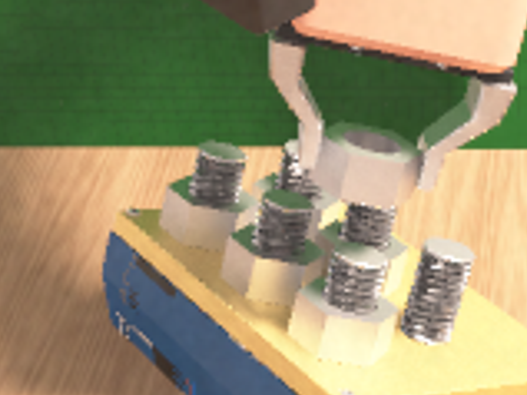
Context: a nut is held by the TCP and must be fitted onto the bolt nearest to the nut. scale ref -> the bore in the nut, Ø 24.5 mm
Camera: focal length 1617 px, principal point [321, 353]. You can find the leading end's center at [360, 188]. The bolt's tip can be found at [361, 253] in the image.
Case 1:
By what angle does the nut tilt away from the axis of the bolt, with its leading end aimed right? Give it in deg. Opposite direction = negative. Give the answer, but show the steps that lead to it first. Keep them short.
Leading end at [360, 188]
20 mm back along its center line: [371, 142]
If it were straight, that would be at [372, 142]
The difference has a component of 0.3 px left
At about 2.46 px/mm, that's 0.3 / 2.46 = 0.1 mm
Its tail end leans asin(0.1 / 20) = 0° that way
=> 0
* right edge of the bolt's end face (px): [386, 260]
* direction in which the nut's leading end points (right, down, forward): [-0.22, 0.87, 0.43]
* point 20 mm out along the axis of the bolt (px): [372, 209]
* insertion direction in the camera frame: [-0.23, 0.88, 0.42]
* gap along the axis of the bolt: 24.9 mm
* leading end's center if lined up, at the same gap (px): [375, 198]
